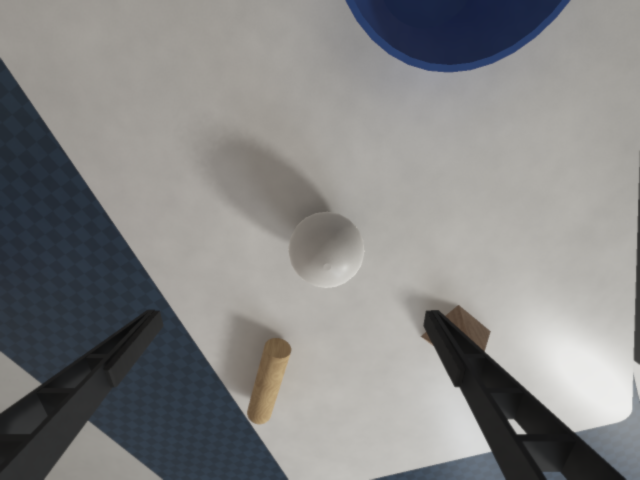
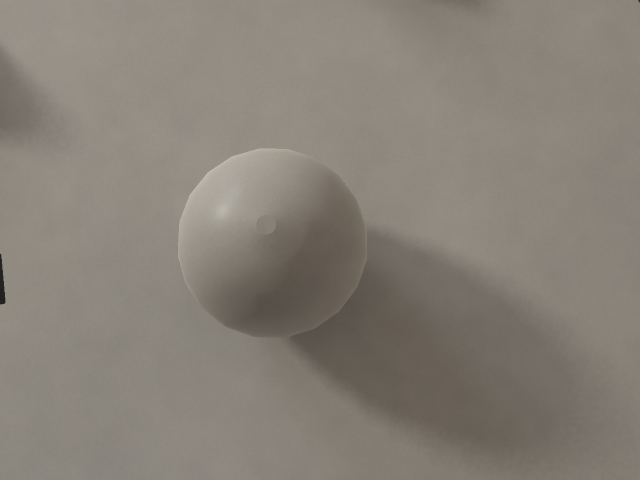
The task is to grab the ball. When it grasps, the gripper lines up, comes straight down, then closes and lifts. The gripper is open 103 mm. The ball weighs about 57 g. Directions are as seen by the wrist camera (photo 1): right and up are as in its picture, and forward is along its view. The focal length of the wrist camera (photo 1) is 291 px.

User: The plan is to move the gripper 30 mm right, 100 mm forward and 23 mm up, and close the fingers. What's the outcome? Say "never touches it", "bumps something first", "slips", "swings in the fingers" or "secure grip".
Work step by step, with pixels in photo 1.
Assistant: Open fingertips: (276, 250) and (415, 251)
Their height above the table: 34 mm
Way in: clear.
The fingers overlap it by 23 mm from their tips.
Width at the pads: 54 mm
Once gripped, the pads press on it about 10° from head-on.
Weight: about 57 g
Center of mass: (326, 249), 2 mm horizontally from the middle of where it's gripped
The pads can hold that.
Answer: secure grip
